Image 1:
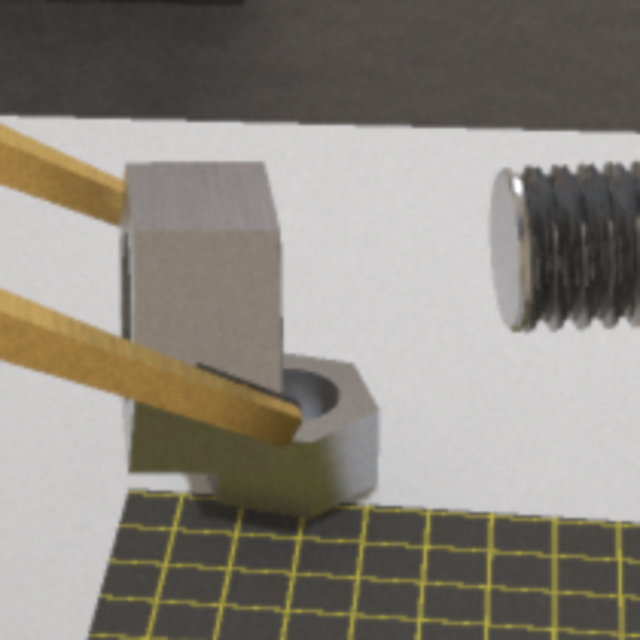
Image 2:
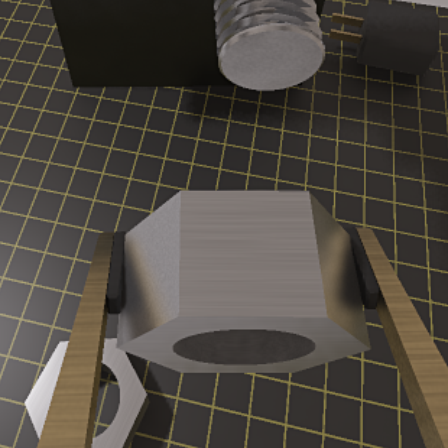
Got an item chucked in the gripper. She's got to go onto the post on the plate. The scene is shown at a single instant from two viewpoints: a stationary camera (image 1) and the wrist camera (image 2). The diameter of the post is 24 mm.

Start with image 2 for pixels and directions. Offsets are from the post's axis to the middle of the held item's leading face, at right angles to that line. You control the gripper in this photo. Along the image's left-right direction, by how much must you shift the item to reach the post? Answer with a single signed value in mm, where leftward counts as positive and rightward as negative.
-10.3 mm
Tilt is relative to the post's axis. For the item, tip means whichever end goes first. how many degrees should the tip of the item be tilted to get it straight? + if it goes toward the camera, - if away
+2°
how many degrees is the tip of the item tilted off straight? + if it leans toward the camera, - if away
-2°
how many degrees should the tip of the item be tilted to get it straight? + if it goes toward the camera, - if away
+2°
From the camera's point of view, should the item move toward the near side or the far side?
Toward the near side.
